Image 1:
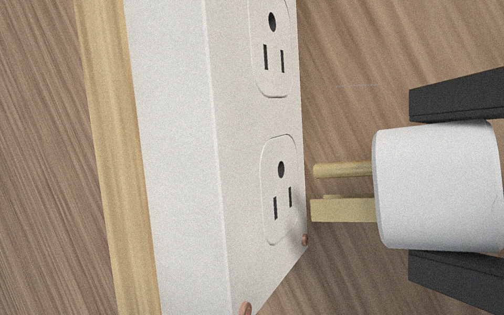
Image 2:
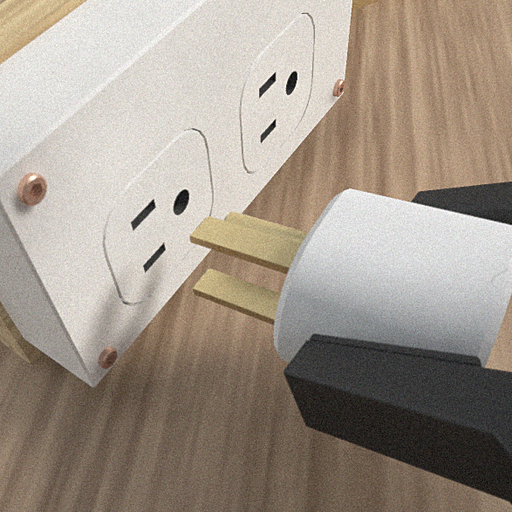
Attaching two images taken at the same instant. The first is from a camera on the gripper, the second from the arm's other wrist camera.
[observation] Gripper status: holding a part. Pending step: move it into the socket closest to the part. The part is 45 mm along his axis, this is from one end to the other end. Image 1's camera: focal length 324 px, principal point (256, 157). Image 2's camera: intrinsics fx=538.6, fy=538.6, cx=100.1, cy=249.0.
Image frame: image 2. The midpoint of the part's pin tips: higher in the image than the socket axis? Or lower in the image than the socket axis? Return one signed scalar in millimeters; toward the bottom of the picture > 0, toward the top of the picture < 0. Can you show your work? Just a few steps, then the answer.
Tip at (212, 239), socket at (164, 220)
Gap along the axis ≈ 11.6 mm
Pushed straight in, it lands at (163, 219)
Its miss has a component of 0.8 px toward the top of the picture
Scale that way ≈ 4.97 px/mm
Offset = 0.8 / 4.97 = 0.2 mm
Final answer: -0.2
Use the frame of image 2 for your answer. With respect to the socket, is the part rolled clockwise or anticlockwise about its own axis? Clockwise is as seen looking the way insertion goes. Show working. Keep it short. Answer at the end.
Across its tip, its midline runs from (211, 209) to (212, 267)
Matched to the socket, that would run from (208, 213) to (215, 263)
So it's rolled about 9° clockwise
Final answer: clockwise
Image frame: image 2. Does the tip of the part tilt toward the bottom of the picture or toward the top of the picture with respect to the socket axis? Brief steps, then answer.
Tip at (212, 239)
30 mm back along its center line: (381, 293)
If it were straight, that would be at (374, 307)
The difference has a component of 15.4 px toward the top of the picture
At about 6.38 px/mm, that's 15.4 / 6.38 = 2.4 mm
Its back end leans asin(2.4 / 30) = 5° that way, so its tip points toward the bottom of the picture
Final answer: down
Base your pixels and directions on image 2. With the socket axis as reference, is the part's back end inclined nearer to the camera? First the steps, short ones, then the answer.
Tip at (212, 239)
30 mm back along its center line: (381, 293)
If it were straight, that would be at (374, 307)
The difference has a component of 1.5 px further from the camera
At about 1.03 px/mm, that's 1.5 / 1.03 = 1.5 mm
Its back end leans asin(1.5 / 30) = 3° that way, so its tip points nearer to the camera
Final answer: no
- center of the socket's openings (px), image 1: (282, 187)
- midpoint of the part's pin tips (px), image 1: (316, 190)
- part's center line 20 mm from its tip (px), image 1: (385, 187)
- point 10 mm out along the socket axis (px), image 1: (311, 188)
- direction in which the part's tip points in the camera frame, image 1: [-0.87, 0.09, 0.48]
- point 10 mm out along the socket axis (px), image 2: (206, 238)
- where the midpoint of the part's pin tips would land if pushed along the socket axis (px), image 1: (281, 188)
